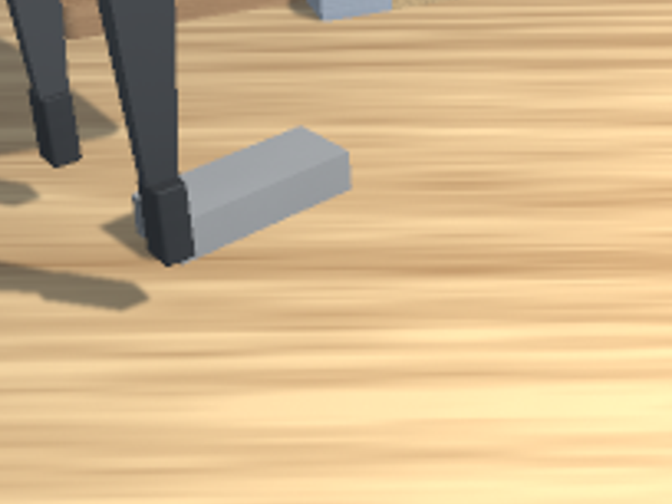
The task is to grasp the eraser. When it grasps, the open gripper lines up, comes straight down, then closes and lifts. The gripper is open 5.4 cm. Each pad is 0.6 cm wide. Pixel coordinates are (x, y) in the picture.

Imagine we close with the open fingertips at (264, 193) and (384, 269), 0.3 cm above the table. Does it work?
No.
